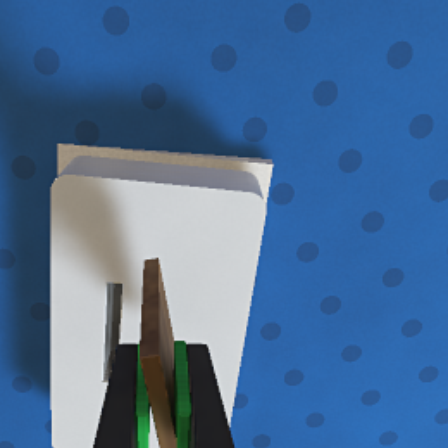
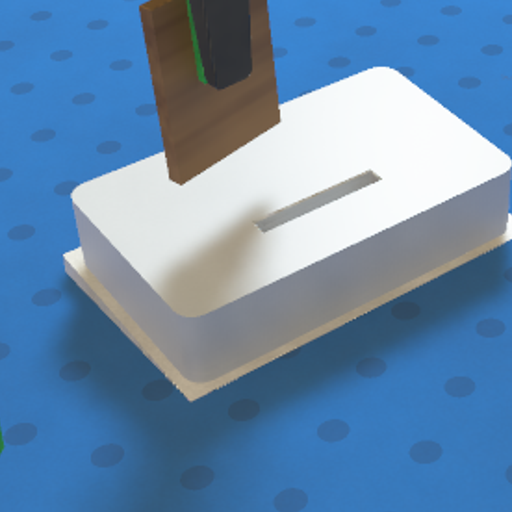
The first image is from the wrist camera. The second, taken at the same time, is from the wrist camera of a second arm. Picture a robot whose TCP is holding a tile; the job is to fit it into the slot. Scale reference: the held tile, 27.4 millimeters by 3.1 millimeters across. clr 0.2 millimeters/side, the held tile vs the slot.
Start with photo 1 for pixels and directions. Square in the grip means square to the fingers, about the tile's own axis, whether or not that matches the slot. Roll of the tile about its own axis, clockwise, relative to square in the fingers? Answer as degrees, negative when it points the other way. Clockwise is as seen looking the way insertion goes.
-10
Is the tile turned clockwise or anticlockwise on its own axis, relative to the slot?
Anticlockwise
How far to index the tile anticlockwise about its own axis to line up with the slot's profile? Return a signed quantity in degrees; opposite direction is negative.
-15
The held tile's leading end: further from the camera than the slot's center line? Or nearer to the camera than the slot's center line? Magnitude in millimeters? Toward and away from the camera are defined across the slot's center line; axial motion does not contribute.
14.1 mm nearer
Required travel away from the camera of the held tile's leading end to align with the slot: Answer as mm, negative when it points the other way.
14.1
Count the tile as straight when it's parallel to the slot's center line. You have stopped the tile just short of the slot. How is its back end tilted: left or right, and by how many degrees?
Right, 4°
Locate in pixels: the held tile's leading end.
(162, 315)
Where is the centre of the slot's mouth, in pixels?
(112, 334)
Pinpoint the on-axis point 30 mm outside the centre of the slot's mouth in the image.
(91, 411)
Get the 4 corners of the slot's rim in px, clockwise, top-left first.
(107, 283), (122, 284), (116, 382), (102, 380)
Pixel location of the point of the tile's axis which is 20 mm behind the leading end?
(163, 367)
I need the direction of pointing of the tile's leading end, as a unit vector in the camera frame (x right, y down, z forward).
[0.00, -0.46, 0.89]
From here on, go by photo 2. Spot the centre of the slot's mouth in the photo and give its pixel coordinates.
(318, 200)
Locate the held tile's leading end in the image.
(227, 151)
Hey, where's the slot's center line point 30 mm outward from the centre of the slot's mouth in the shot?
(312, 74)
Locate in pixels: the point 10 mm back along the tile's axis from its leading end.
(220, 107)
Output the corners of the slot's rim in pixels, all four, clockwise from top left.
(254, 221), (370, 170), (380, 179), (264, 231)
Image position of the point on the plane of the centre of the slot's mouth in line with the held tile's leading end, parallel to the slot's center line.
(231, 193)
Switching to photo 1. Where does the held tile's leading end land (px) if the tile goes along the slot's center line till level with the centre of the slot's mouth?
(165, 293)
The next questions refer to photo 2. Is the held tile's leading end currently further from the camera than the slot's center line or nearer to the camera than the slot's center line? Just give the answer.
Further
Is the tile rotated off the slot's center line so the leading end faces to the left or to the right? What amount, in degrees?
2 deg right
